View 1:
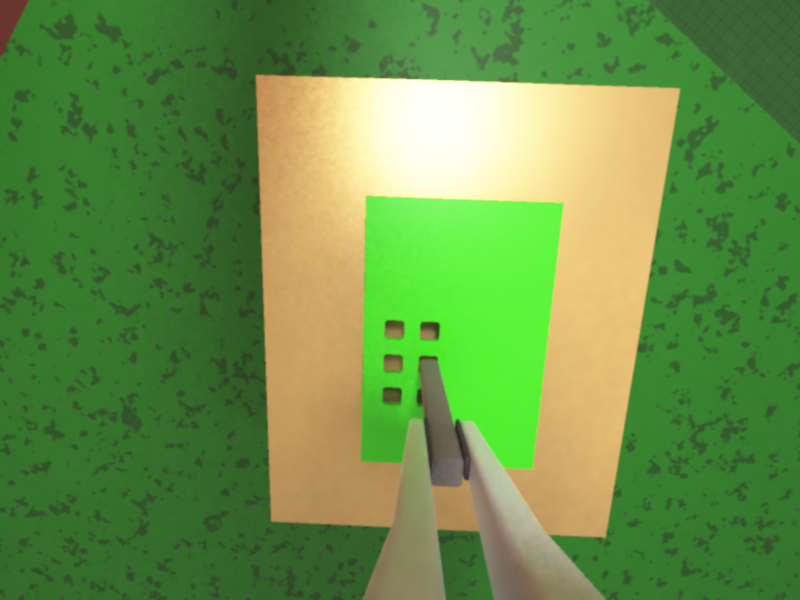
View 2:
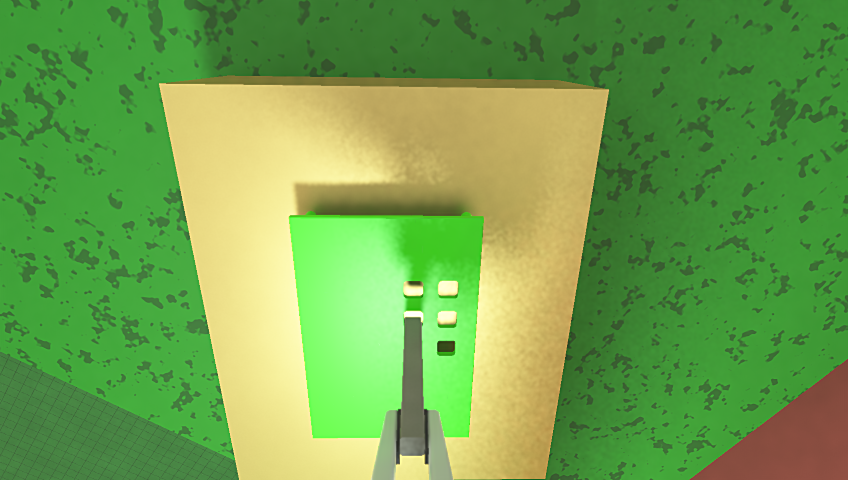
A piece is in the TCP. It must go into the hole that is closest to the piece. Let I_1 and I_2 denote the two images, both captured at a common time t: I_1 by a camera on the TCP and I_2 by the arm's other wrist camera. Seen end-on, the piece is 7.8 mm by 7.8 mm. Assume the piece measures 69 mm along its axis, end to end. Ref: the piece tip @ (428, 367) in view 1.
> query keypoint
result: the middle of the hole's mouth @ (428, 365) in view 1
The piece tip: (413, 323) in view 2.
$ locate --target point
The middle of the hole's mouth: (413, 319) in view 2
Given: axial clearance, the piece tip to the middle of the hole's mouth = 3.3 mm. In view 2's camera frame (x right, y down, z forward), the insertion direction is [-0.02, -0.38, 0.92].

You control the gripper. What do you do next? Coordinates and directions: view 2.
It's lined up and straight, so push it straight in.
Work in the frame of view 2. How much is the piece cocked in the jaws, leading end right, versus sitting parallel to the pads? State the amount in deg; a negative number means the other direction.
0.0
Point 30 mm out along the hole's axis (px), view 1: (433, 395)
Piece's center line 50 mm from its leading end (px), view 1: (439, 429)
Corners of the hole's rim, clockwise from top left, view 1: (418, 355), (438, 356), (437, 374), (417, 374)
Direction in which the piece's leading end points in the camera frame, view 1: [0.02, -0.17, 0.98]
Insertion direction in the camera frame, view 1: [0.02, -0.18, 0.98]
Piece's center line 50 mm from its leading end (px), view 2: (412, 403)
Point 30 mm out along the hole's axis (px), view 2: (413, 361)
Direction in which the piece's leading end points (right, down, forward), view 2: [-0.02, -0.39, 0.92]
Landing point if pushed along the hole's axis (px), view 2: (413, 319)
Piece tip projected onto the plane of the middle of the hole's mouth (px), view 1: (428, 365)
